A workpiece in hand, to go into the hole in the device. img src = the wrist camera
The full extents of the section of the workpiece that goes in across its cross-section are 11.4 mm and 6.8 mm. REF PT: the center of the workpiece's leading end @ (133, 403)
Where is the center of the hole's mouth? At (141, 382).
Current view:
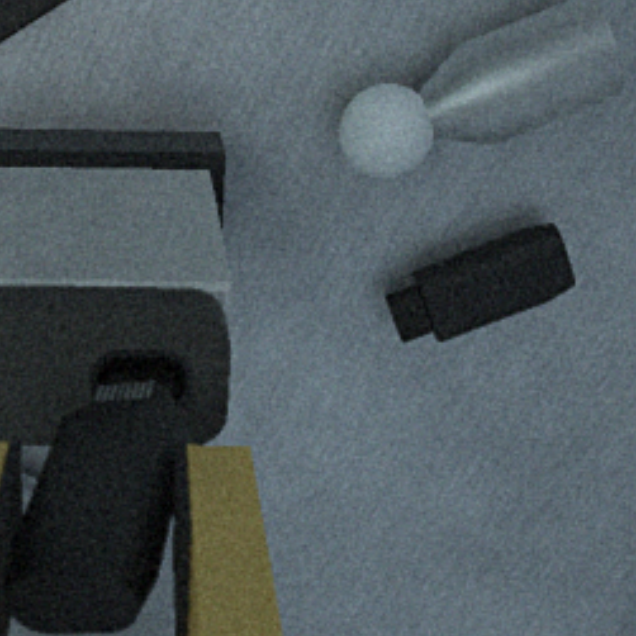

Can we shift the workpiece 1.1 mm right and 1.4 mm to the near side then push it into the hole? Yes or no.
No. Tilt the workpiece's tail end 9° right and 11° to the near side, pivoting on its tip. Turn it 12° clockwise, as seen from its tail end. Then make that move, and push it straight in.

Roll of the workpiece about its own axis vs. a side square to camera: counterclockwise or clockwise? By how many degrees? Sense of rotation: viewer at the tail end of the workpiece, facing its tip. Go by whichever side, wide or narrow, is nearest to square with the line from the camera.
counterclockwise, 26°

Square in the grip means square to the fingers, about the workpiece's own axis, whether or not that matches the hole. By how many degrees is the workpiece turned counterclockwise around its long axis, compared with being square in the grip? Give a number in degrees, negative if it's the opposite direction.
13
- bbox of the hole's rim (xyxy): [97, 356, 186, 408]
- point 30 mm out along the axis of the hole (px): (140, 489)
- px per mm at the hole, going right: 7.3
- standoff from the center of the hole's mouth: 3.7 mm
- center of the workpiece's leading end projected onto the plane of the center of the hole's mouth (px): (133, 391)
